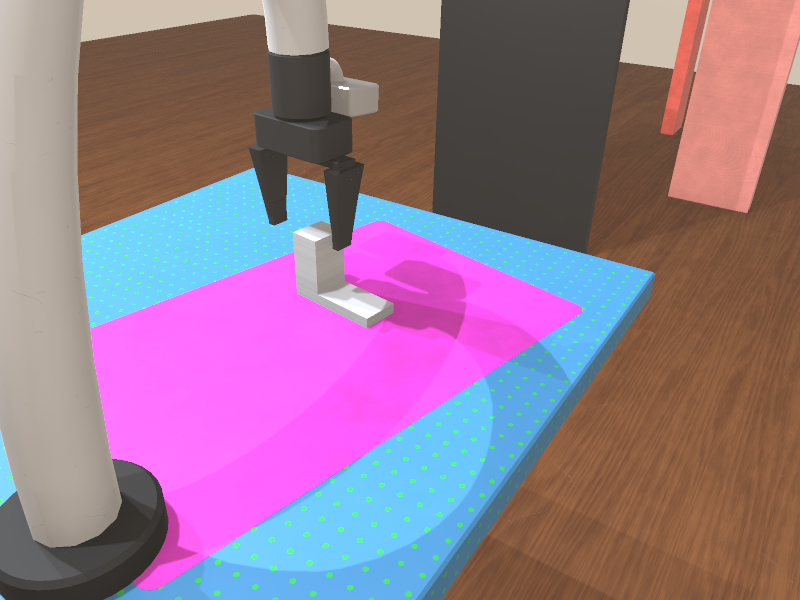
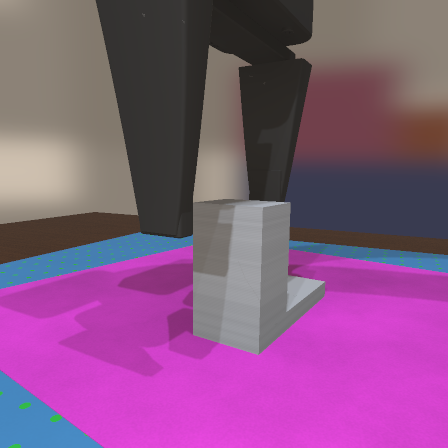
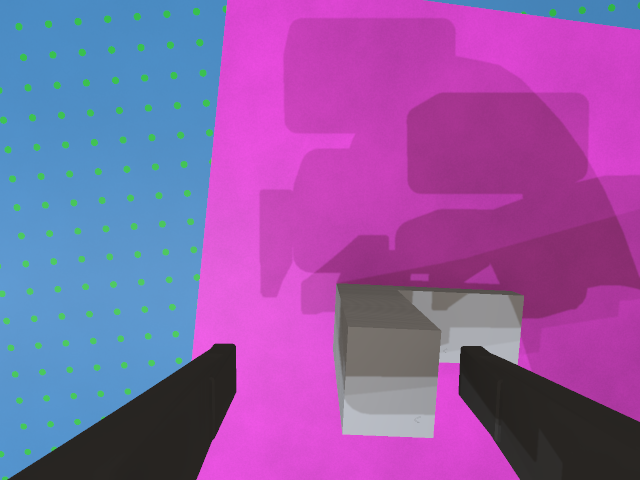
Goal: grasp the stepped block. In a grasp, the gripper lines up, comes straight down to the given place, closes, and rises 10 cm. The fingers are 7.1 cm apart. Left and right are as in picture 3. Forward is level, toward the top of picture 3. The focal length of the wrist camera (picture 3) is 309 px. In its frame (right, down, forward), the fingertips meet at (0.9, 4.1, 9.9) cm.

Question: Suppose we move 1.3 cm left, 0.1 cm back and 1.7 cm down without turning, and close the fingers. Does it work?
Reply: No.

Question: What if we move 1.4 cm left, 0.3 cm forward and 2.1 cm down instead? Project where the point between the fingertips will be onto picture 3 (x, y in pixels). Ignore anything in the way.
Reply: (305, 336)

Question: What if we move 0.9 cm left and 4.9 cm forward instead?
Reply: (319, 216)

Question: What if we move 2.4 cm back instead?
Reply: (347, 440)
